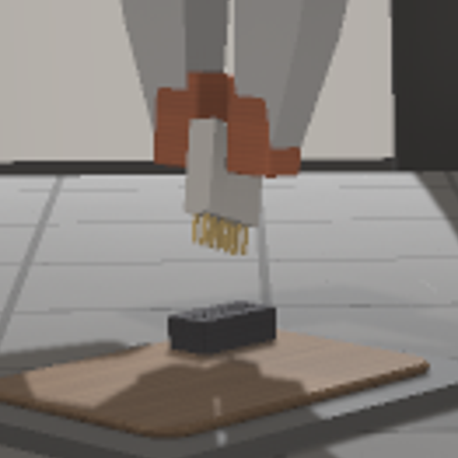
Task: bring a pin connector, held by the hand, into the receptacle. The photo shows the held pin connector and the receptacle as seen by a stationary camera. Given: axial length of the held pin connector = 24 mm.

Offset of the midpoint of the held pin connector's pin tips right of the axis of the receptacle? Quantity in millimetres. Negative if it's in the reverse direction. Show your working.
Tip at (219, 248), receptacle at (222, 310)
Gap along the axis ≈ 12.3 mm
Pushed straight in, it lands at (222, 310)
Its miss has a component of 0.0 px right
Scale that way ≈ 5.06 px/mm
Offset = 0.0 / 5.06 = 0.0 mm
=> 0.0
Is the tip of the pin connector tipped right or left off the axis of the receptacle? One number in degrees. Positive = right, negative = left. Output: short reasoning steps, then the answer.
Tip at (219, 248)
10 mm back along its center line: (223, 198)
If it were straight, that would be at (217, 197)
The difference has a component of 6.0 px right
At about 5.13 px/mm, that's 6.0 / 5.13 = 1.2 mm
Its back end leans asin(1.2 / 10) = 7° that way, so its tip points left
=> -7
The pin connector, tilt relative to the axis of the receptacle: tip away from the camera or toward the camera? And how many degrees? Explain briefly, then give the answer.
If it were straight, the pin connector would be seen about 80° from end-on
It's seen about 99° from end-on
Its back end leans 99 - 80 = 19° away from the camera, so its tip points toward the camera
=> 19° toward
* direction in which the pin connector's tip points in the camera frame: [-0.08, 1.00, 0.03]
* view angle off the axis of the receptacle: 78°
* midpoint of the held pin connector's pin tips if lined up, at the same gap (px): (219, 248)
